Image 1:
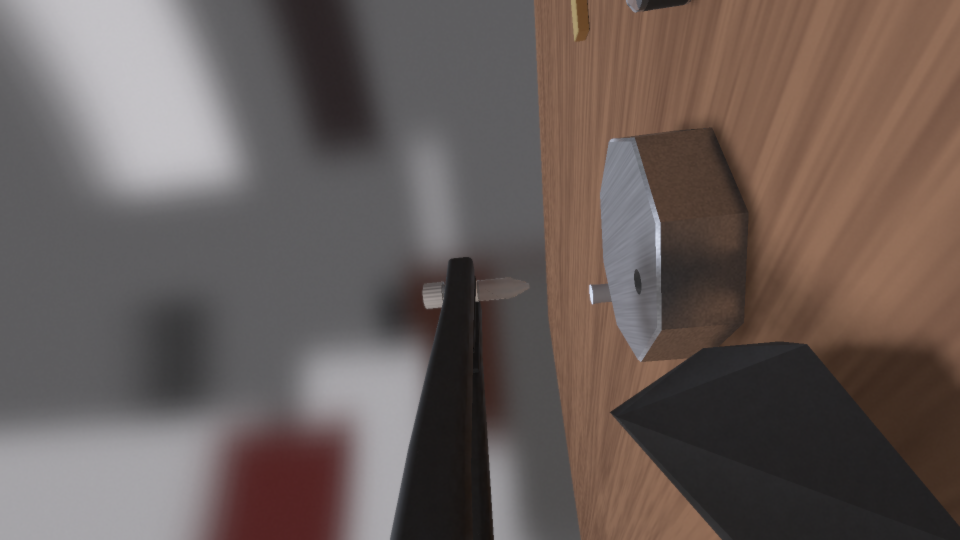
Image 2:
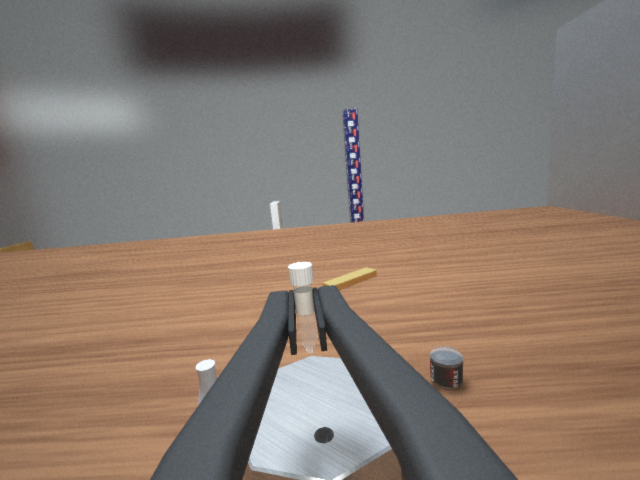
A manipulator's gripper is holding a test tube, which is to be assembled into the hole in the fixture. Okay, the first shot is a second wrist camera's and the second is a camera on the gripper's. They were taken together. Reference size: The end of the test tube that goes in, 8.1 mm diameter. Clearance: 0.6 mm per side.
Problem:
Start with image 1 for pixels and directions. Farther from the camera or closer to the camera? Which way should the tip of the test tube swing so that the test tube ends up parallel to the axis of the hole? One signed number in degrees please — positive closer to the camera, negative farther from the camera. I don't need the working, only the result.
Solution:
-1

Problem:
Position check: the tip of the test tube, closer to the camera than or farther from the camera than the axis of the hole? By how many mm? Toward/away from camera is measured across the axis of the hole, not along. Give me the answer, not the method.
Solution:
farther, 6.0 mm

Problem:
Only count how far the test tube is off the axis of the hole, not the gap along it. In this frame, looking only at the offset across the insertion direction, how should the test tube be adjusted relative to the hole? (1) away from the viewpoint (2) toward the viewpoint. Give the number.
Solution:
2

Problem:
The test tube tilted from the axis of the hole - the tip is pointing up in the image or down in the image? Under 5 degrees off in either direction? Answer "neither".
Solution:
neither

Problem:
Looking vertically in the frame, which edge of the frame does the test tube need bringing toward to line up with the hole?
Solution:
The bottom edge

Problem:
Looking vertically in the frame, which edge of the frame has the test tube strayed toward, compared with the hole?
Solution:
The top edge
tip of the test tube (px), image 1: x=529, y=285
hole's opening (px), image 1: x=637, y=281
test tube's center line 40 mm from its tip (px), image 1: x=427, y=295
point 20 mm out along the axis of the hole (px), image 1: x=581, y=287
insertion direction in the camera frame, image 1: [0.99, -0.10, -0.10]
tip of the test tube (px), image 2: x=310, y=352
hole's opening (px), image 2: x=324, y=434
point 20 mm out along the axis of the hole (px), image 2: x=320, y=397
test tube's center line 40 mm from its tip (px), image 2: x=300, y=267
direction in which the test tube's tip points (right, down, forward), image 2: [0.10, 0.97, 0.20]
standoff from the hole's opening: 38.9 mm
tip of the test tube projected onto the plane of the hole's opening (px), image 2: x=317, y=425
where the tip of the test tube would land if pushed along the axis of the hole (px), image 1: x=632, y=275

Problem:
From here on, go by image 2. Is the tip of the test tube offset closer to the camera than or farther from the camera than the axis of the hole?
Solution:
farther

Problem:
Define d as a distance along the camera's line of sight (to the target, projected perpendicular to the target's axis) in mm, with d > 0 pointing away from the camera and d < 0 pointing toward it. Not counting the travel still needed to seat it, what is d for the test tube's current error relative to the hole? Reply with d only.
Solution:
6.1
